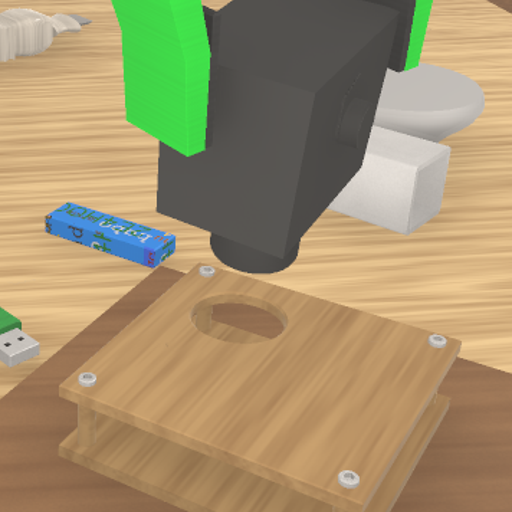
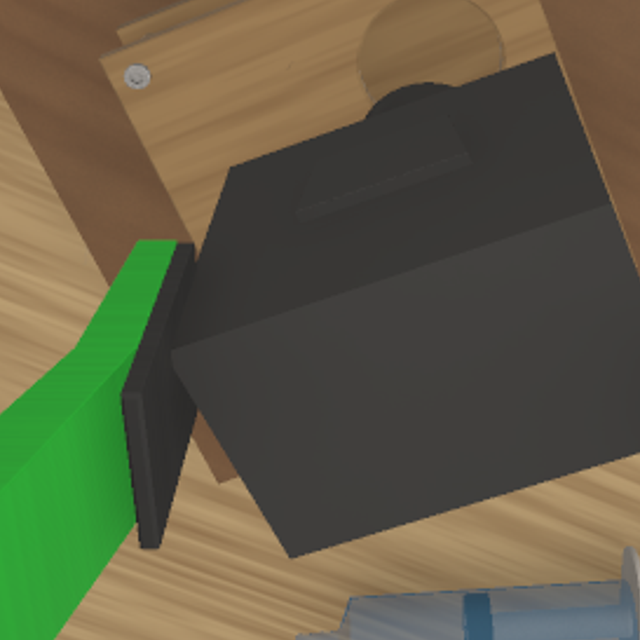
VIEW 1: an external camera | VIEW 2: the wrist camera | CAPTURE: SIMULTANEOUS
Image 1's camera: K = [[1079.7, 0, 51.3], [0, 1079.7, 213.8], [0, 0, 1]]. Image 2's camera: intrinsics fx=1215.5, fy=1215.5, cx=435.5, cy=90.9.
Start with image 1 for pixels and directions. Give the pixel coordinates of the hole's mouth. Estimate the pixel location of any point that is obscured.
(237, 316)
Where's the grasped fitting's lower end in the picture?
(253, 249)
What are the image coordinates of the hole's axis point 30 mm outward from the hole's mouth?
(246, 225)
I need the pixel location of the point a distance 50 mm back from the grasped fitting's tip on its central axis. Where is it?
(278, 87)
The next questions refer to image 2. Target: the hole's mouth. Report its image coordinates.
(431, 63)
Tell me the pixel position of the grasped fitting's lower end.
(427, 141)
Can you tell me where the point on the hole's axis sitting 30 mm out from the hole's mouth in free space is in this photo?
(444, 118)
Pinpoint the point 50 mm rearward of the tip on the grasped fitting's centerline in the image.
(435, 317)
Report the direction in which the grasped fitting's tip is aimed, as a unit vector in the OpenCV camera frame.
[-0.03, -0.44, 0.90]
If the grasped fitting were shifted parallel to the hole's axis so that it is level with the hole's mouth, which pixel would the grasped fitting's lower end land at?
(418, 92)
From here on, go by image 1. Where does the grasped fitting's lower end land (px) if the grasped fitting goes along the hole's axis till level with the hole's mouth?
(245, 327)
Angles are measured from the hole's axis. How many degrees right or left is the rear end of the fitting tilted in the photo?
3° right.
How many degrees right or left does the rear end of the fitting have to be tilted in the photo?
3° left.
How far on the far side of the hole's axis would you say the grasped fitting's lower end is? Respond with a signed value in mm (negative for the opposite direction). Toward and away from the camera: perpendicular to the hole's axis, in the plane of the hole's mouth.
-6
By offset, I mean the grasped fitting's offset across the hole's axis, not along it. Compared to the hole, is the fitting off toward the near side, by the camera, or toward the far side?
Toward the near side, 6 mm.
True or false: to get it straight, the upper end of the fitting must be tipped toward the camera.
False
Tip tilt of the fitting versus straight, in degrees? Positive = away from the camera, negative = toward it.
+7°
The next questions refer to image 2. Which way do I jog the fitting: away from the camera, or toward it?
toward
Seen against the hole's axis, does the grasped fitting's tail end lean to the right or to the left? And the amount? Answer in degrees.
left, 4°
